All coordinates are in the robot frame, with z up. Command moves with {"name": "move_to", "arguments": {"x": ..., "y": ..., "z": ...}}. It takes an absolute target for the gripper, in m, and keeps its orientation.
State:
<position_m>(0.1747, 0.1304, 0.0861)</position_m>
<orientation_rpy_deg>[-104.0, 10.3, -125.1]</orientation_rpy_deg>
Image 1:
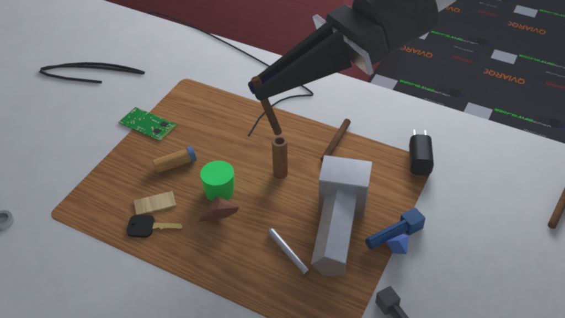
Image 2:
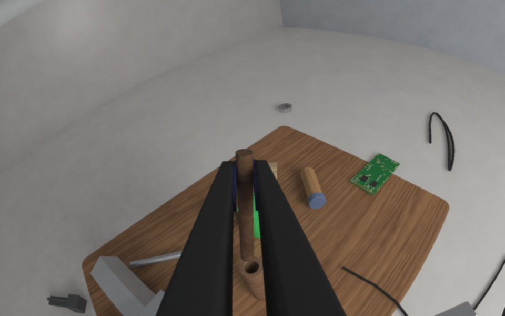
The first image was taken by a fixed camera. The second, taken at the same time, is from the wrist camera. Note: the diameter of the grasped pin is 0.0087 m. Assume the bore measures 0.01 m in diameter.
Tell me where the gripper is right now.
(0.1747, 0.1304, 0.0861)
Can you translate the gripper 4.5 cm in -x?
{"name": "move_to", "arguments": {"x": 0.1297, "y": 0.1304, "z": 0.0861}}
